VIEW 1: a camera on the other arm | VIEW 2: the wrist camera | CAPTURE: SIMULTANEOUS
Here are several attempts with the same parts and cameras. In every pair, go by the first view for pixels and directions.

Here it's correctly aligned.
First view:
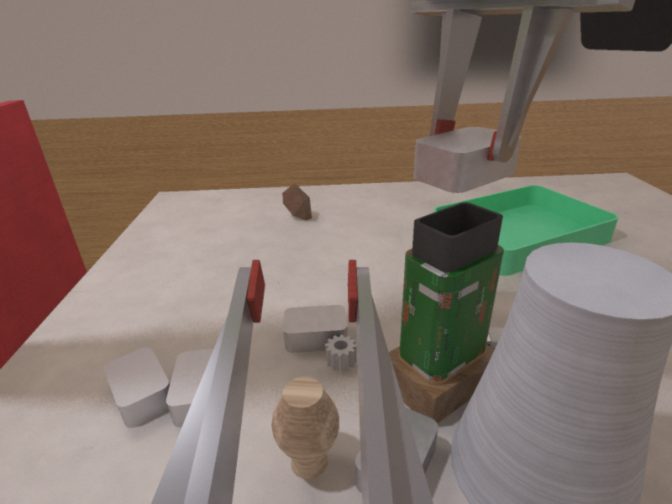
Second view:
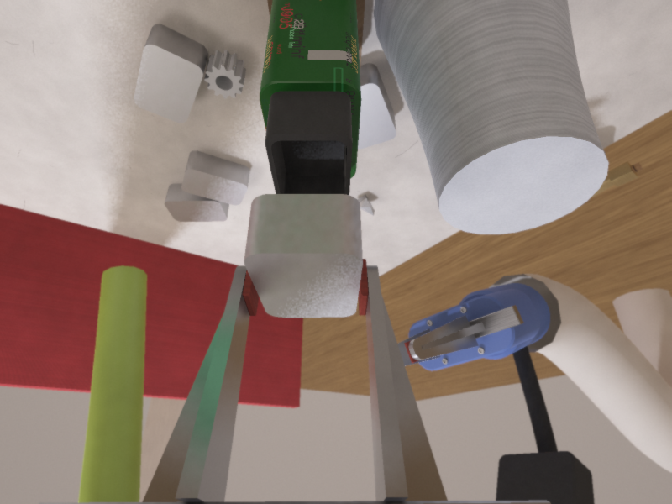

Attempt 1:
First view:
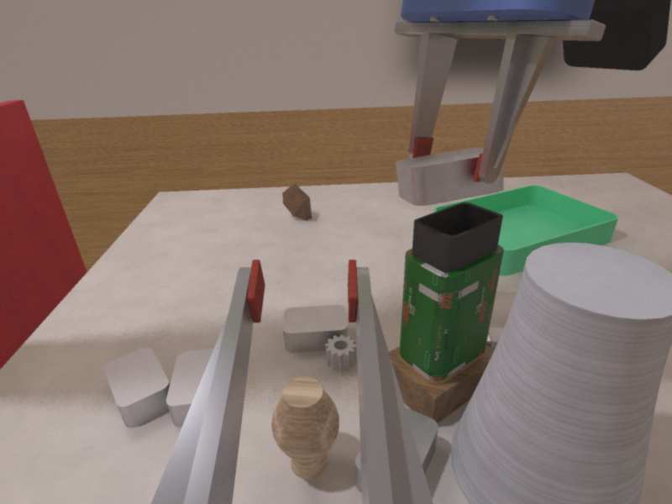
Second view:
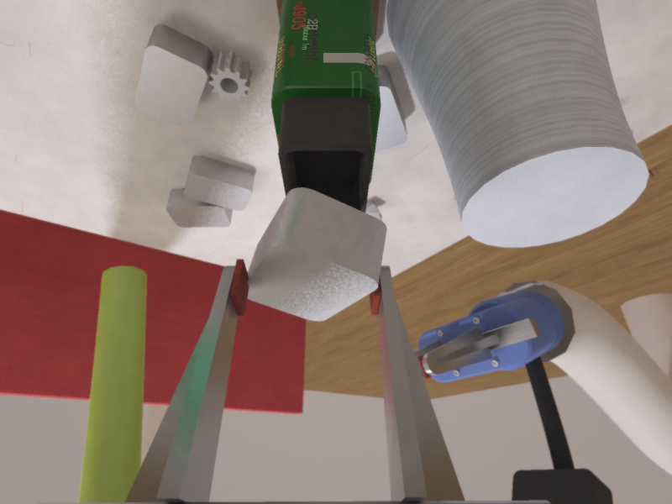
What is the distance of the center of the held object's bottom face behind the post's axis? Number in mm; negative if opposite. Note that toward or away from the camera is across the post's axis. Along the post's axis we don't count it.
-2.3

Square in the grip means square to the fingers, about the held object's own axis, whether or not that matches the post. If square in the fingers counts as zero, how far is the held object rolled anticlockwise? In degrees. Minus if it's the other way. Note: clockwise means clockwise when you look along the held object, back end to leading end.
-24

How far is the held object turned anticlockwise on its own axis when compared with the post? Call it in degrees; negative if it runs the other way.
-24
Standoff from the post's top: 16.1 mm

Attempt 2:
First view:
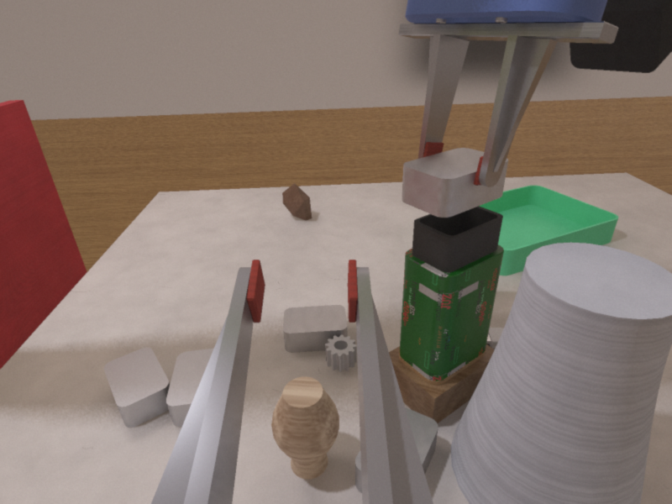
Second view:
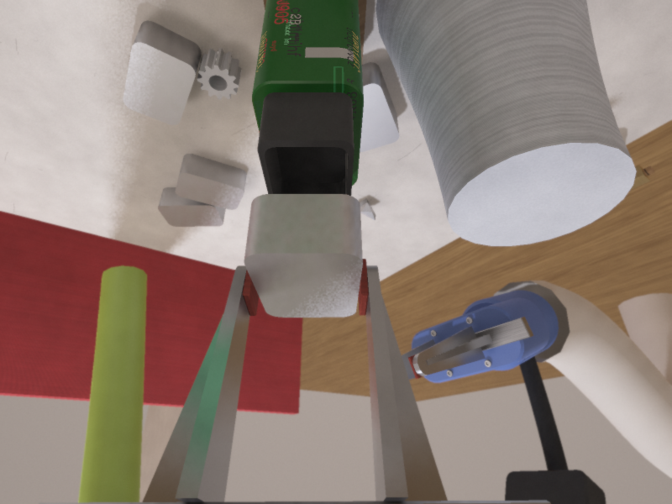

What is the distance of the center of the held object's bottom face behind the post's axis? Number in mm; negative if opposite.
-6.5

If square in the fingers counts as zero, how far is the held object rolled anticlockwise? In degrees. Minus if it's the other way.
0

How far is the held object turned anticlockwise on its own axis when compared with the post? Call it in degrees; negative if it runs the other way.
0
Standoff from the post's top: 15.2 mm

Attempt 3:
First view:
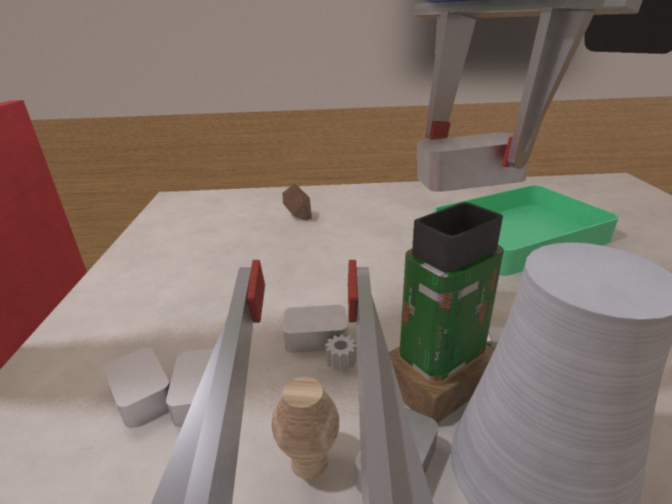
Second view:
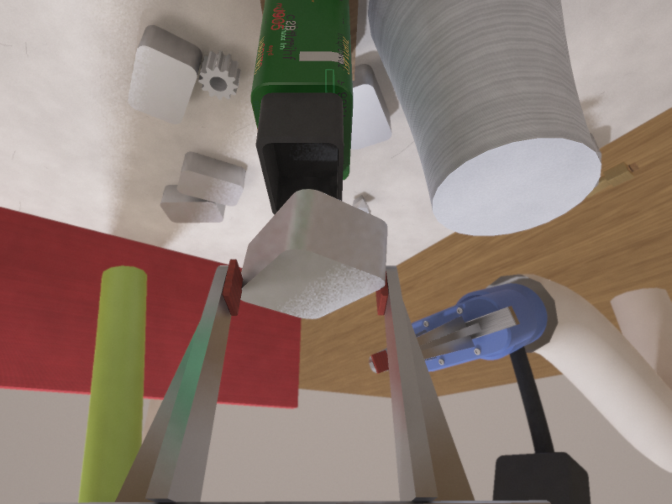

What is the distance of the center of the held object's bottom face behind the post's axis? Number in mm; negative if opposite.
-2.4

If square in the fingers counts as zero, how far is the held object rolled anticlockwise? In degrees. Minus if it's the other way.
-31

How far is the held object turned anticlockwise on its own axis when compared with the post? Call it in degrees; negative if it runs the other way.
-31
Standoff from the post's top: 25.3 mm

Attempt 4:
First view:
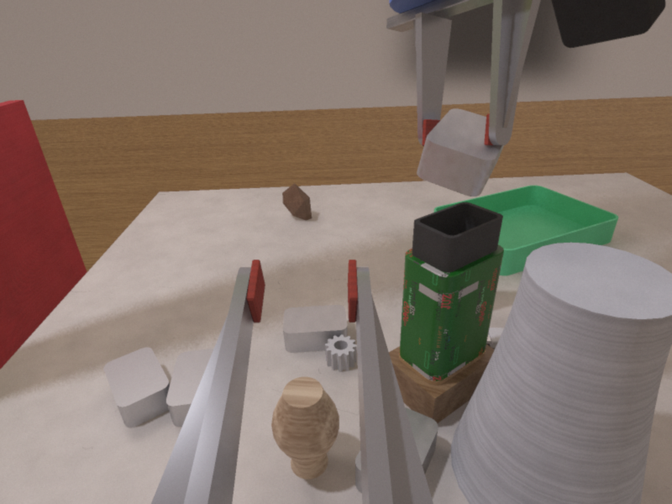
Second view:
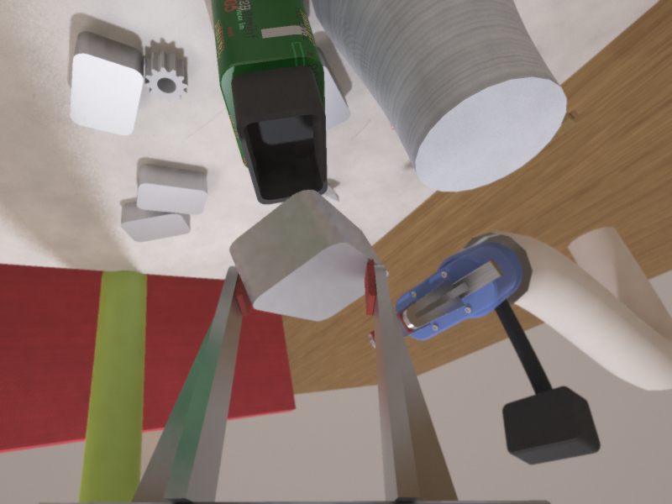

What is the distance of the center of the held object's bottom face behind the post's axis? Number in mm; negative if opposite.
-4.8

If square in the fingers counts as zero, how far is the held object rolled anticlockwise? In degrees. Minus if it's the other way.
+27

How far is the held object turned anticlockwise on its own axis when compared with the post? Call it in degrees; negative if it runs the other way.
+27
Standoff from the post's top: 32.4 mm

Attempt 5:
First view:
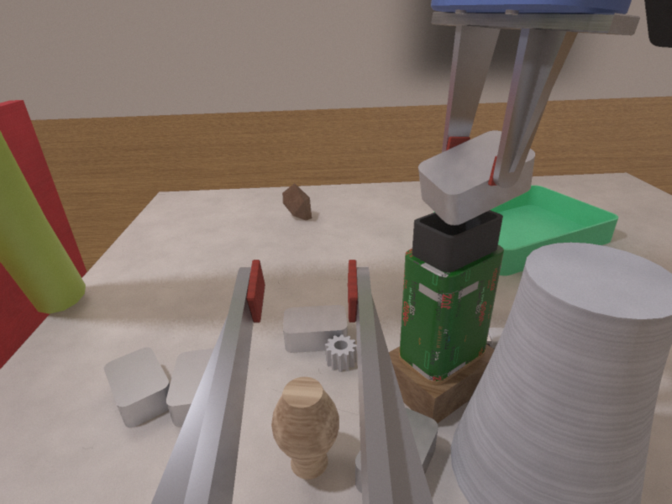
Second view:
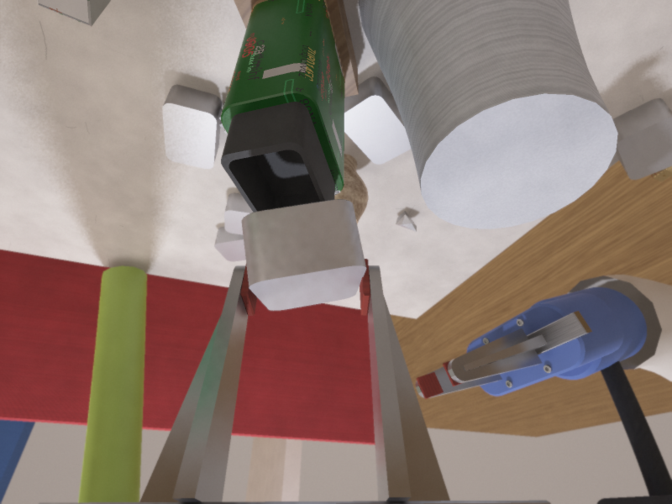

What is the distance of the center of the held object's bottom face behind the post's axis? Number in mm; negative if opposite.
-5.9

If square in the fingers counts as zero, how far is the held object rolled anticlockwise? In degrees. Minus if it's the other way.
-1

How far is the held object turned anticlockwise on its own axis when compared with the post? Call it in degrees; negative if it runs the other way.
-15
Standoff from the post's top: 19.6 mm
